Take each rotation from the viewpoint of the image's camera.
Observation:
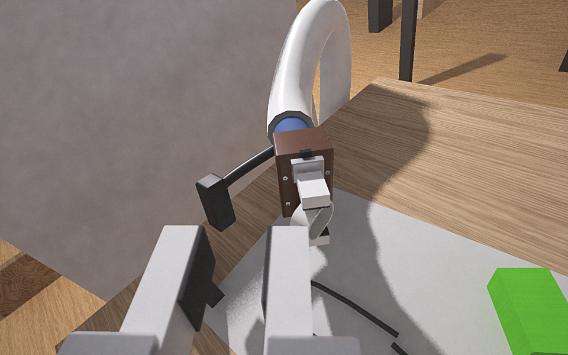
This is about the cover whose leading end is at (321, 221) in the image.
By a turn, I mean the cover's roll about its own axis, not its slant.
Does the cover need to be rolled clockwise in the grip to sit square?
Yes
